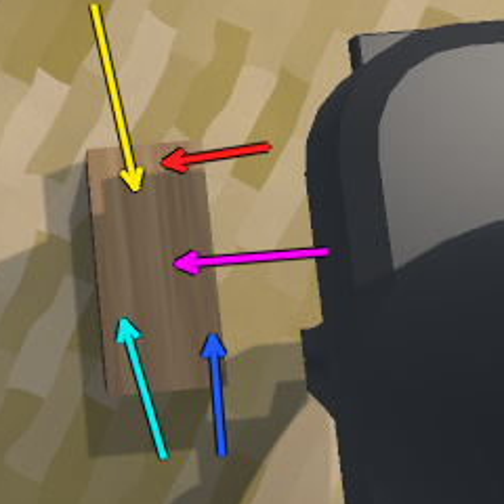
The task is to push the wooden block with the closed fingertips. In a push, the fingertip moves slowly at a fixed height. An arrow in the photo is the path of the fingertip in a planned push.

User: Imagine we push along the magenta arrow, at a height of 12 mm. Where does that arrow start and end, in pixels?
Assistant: From (325, 251) to (178, 263)

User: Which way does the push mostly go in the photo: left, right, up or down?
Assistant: left

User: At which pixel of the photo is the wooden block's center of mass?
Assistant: (151, 266)

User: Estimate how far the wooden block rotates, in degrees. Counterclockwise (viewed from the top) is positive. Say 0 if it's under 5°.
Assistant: 0
